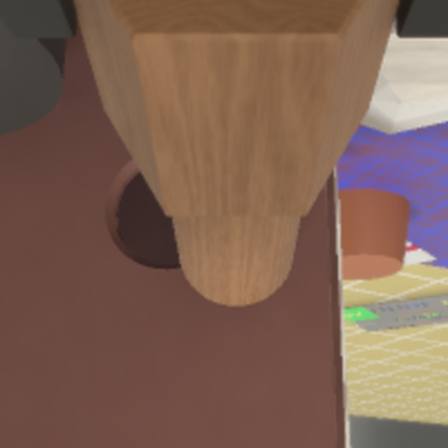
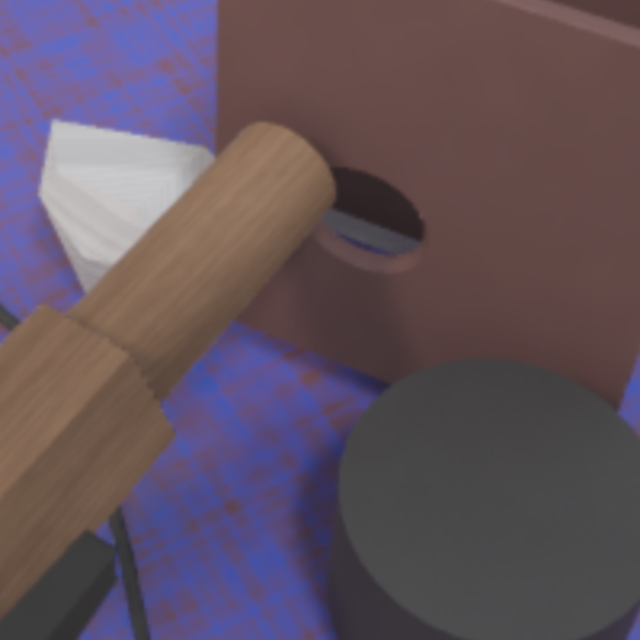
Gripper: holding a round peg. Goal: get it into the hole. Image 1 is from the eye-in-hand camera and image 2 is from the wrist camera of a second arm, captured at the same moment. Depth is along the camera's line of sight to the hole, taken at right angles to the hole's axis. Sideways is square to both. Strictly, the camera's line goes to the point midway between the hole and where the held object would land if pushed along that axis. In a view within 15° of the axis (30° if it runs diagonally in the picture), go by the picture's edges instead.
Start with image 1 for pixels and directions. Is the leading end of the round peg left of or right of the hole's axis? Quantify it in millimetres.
right, 6.9 mm

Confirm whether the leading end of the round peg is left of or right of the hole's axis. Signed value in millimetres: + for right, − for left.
6.9

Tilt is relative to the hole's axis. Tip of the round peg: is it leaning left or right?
Left.

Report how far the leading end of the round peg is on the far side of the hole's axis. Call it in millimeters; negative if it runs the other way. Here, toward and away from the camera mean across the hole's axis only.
-17.3

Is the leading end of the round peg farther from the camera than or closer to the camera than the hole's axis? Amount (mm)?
closer, 17.3 mm
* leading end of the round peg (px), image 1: (236, 250)
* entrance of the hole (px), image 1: (170, 204)
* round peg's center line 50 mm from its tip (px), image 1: (236, 134)
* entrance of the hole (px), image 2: (362, 221)
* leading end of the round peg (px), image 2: (285, 170)
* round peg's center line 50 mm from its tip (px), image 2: (120, 351)
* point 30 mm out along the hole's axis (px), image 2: (297, 335)
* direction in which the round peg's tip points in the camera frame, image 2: [0.56, -0.60, 0.57]
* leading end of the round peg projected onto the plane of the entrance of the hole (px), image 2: (296, 152)
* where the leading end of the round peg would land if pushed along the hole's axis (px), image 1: (240, 258)
